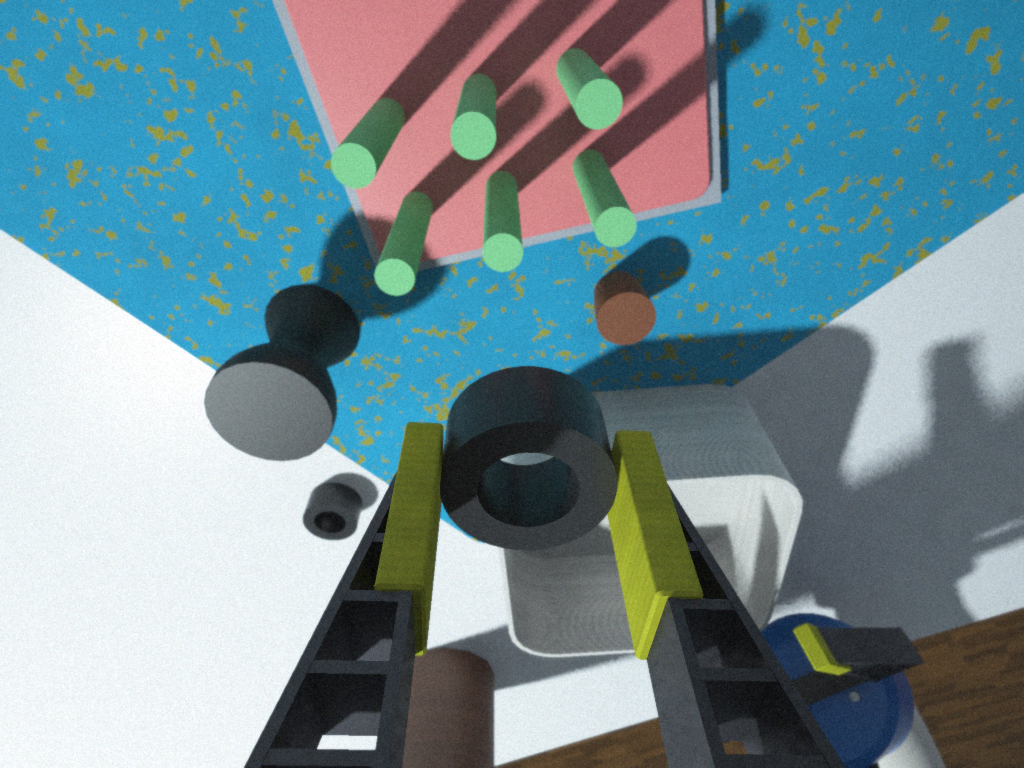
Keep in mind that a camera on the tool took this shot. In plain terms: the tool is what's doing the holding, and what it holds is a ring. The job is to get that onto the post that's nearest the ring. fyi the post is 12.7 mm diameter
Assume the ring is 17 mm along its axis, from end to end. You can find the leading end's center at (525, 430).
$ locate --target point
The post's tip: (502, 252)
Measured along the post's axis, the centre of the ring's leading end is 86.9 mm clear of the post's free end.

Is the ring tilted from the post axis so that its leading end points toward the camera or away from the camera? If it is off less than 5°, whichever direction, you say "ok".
ok
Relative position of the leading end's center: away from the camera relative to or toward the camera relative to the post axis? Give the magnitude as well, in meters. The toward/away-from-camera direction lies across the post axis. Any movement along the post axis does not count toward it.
0.001 m away
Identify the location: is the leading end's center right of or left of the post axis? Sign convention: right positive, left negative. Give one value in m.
0.004
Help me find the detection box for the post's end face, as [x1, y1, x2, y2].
[482, 233, 523, 271]
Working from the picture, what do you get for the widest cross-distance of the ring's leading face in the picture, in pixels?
157
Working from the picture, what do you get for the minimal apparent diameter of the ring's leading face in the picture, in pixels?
122
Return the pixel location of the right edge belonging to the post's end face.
(523, 252)
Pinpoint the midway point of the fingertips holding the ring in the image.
(526, 459)
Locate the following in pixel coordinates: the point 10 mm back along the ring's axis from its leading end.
(527, 465)
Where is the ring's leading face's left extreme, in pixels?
(446, 434)
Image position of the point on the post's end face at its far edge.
(503, 271)
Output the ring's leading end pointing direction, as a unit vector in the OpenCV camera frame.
[-0.02, -0.58, 0.82]
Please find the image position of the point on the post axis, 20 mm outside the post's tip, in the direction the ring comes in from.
(503, 280)
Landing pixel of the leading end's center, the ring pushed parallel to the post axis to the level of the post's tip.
(514, 254)
